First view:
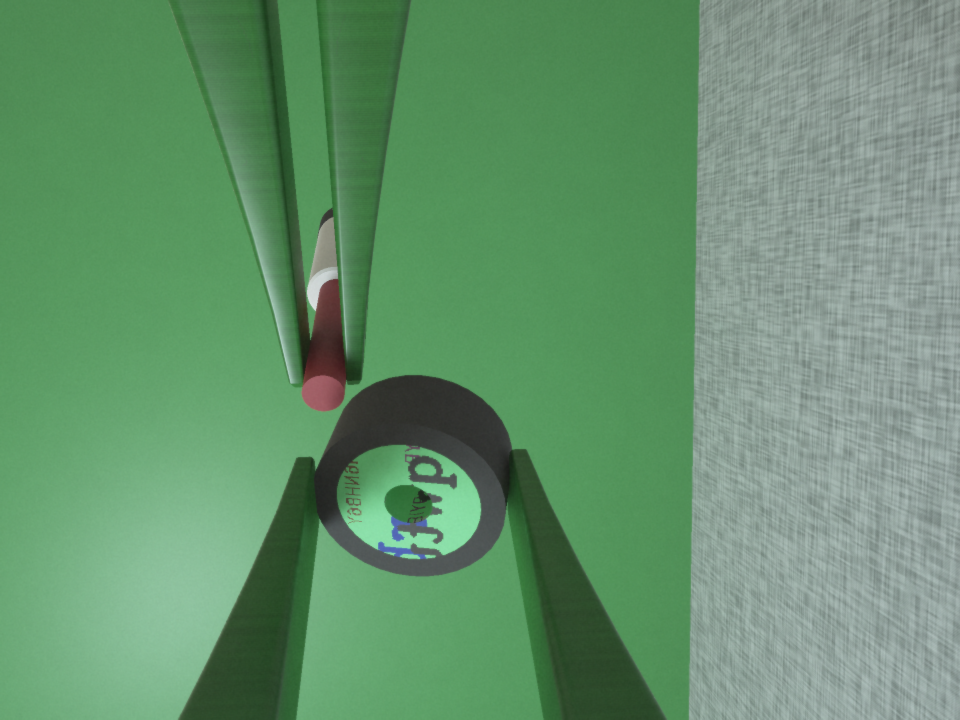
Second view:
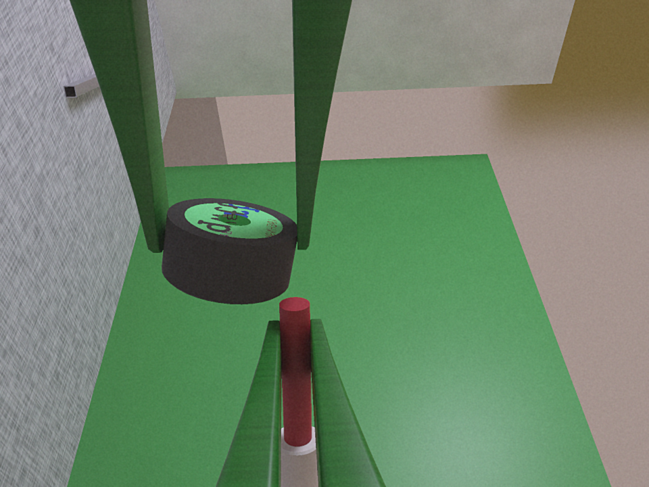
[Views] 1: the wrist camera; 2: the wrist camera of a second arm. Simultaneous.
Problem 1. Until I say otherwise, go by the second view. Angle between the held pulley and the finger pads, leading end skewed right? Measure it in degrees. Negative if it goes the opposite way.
-11
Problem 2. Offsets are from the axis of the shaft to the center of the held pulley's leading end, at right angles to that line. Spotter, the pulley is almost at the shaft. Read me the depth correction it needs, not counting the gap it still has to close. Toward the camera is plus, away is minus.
+12.7 mm
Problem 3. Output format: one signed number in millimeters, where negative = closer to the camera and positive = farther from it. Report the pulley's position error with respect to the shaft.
12.7
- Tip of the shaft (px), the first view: [323, 393]
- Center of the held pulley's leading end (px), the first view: [423, 449]
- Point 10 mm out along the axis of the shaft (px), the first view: [319, 424]
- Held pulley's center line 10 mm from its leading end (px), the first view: [414, 481]
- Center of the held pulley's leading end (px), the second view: [226, 275]
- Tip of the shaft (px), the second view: [294, 303]
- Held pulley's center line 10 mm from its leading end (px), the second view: [231, 241]
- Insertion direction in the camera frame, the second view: [0.00, 0.93, 0.36]
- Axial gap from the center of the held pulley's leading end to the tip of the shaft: 3.3 mm
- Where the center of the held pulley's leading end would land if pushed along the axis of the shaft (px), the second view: [227, 286]
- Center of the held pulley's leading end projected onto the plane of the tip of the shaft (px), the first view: [423, 439]
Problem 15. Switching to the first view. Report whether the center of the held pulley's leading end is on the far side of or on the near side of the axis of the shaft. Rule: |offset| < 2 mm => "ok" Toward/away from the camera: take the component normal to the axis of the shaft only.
Far side
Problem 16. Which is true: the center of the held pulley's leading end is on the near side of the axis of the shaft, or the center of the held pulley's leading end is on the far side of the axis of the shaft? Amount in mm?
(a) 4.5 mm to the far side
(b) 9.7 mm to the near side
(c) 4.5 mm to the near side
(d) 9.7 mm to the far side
d
